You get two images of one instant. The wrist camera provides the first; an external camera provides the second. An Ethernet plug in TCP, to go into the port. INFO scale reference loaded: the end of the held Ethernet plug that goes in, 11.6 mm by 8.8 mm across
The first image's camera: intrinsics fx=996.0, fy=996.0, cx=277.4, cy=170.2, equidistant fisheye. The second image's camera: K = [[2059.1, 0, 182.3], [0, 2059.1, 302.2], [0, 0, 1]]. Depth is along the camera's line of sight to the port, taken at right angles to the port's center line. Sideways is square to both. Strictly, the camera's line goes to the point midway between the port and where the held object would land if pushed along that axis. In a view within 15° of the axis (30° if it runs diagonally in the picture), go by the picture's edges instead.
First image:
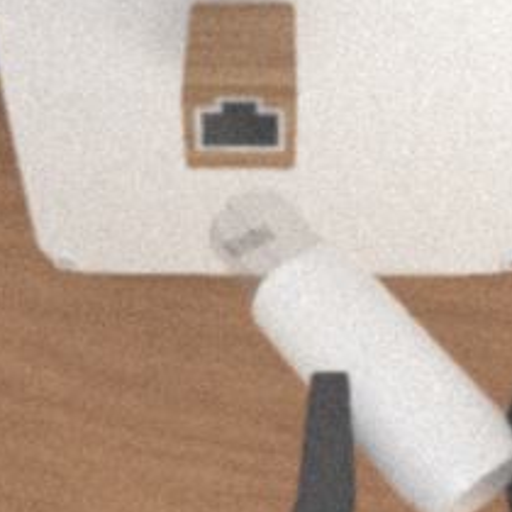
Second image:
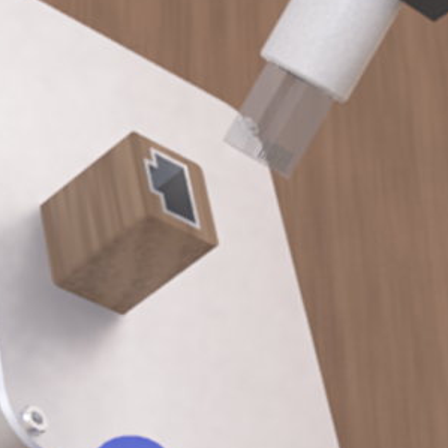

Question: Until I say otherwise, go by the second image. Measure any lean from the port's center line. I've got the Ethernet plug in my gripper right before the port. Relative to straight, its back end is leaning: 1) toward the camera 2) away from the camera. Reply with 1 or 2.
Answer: 2
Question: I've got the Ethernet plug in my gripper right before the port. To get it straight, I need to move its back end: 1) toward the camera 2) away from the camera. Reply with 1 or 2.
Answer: 1
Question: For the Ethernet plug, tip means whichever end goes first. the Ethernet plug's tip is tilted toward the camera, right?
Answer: yes
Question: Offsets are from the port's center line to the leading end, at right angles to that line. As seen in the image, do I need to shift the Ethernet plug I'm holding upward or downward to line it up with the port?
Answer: upward
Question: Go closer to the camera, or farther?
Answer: Closer.
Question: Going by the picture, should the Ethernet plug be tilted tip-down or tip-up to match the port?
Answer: tip-up
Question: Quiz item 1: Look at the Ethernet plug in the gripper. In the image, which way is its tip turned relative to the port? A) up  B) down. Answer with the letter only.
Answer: B
